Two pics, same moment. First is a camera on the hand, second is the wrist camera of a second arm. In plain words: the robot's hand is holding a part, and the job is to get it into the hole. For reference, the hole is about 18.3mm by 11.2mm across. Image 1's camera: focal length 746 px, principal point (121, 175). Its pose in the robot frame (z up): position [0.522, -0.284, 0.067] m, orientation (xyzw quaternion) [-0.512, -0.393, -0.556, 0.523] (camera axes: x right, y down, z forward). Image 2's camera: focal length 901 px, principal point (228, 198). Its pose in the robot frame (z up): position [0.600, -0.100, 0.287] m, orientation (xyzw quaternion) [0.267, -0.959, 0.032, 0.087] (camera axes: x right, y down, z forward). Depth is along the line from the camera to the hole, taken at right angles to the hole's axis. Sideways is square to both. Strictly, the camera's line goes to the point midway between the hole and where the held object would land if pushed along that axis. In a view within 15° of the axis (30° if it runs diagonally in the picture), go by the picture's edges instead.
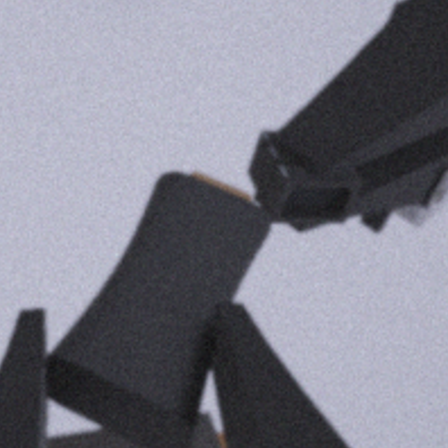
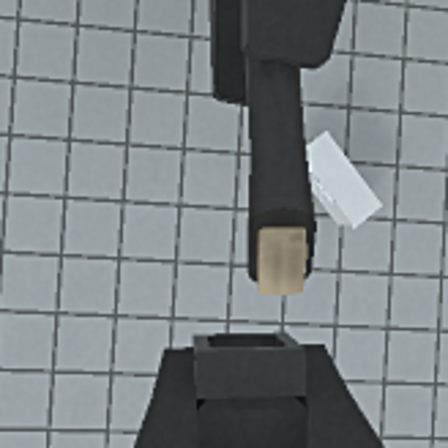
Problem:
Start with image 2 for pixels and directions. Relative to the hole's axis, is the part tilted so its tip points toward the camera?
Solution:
Yes
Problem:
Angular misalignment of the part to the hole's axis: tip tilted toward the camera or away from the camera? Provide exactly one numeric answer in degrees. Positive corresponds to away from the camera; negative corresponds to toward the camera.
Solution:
-31
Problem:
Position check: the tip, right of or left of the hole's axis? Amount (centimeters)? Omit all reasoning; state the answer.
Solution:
0.66 cm right
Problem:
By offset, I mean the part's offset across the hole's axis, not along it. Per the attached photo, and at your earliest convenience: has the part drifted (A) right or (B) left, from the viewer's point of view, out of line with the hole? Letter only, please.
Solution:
A
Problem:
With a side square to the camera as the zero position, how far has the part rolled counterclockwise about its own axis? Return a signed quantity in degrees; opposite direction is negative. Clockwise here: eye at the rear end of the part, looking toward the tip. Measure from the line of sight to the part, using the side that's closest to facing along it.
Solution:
+3
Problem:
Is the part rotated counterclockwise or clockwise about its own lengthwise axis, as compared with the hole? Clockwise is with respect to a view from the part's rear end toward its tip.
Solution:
Clockwise
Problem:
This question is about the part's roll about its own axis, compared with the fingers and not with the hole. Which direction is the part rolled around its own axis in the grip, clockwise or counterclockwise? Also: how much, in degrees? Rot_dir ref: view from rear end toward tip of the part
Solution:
13° clockwise
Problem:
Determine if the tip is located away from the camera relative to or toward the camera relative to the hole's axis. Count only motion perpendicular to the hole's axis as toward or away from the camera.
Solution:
Away
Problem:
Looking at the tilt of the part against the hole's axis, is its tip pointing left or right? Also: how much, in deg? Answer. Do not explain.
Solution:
1° right
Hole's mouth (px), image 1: (316, 203)
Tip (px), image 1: (217, 195)
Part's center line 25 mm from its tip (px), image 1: (187, 256)
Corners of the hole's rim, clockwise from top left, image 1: (291, 187), (354, 188), (340, 218), (279, 218)
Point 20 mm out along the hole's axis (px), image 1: (344, 256)
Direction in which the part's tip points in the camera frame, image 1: [0.36, -0.51, 0.78]
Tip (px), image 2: (282, 275)
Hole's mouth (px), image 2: (244, 340)
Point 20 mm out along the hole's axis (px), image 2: (242, 210)
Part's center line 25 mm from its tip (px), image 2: (277, 169)
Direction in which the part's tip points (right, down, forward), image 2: [0.01, 0.83, -0.56]
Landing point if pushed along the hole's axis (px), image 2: (283, 320)
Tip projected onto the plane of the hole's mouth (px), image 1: (209, 173)
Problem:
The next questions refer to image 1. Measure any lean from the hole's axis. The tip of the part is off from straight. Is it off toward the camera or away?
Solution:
away
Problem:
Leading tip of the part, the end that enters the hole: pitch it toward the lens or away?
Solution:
Toward the lens
